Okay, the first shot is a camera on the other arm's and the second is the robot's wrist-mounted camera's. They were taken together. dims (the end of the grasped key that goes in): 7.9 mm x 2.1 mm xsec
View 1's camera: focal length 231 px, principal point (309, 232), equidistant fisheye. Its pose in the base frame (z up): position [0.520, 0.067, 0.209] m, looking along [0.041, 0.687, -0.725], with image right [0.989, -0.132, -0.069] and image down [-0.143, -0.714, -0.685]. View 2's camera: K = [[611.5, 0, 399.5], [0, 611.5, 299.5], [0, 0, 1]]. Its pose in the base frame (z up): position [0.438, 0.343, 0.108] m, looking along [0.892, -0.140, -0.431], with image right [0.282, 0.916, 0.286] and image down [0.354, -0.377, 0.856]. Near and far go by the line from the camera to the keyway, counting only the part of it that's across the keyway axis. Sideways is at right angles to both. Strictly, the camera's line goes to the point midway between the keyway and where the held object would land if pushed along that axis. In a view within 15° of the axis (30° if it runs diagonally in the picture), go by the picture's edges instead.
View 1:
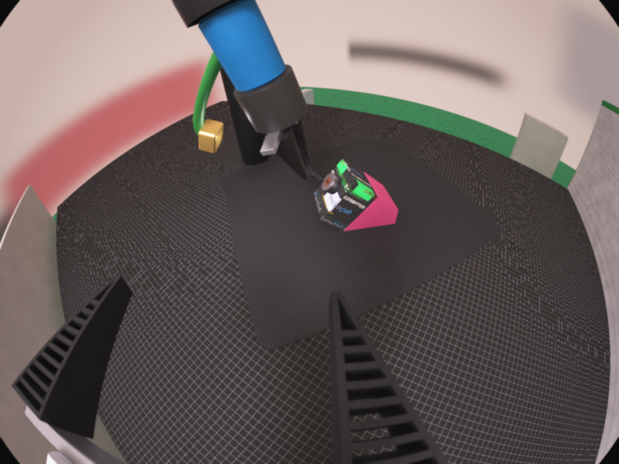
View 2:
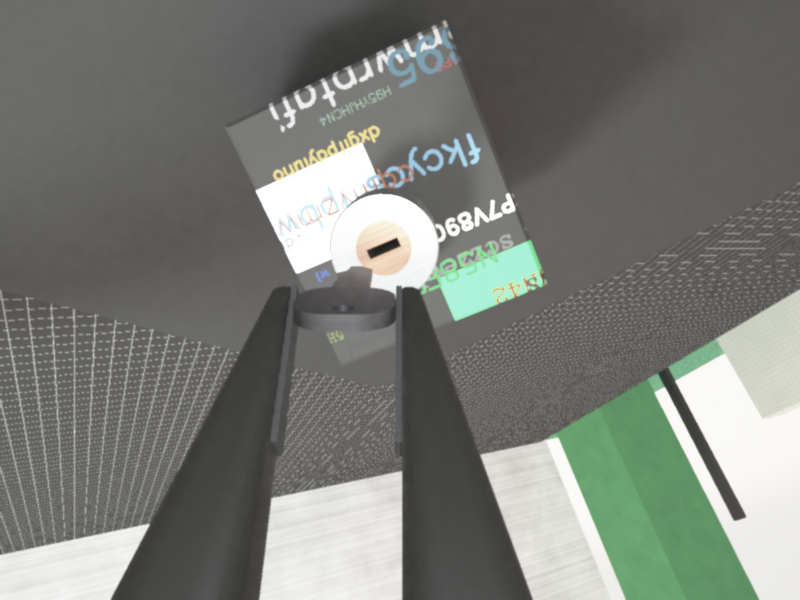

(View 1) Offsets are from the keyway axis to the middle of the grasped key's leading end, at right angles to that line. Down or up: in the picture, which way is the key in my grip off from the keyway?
down

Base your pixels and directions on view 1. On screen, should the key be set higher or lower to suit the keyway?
higher

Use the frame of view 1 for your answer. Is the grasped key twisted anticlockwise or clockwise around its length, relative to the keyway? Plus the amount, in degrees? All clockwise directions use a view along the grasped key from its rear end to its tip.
24° clockwise

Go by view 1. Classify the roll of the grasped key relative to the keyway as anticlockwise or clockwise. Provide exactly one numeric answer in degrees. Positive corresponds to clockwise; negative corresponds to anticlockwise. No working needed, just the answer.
+24

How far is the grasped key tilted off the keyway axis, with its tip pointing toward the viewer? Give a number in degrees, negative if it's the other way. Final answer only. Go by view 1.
+1

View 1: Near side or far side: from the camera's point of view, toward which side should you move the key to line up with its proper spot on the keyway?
Far side

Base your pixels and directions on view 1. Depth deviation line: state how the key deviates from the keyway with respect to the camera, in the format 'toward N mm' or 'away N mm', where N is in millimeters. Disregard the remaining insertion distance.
toward 6.6 mm
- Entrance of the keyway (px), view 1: (327, 181)
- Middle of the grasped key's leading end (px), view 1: (323, 180)
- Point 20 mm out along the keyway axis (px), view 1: (315, 175)
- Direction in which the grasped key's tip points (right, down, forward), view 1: [0.80, 0.36, 0.48]
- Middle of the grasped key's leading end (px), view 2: (355, 270)
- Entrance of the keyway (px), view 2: (383, 248)
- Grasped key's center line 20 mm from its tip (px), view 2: (349, 292)
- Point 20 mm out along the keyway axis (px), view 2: (377, 265)
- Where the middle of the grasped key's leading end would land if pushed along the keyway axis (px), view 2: (359, 261)
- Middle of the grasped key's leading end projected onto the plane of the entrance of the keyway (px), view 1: (329, 183)
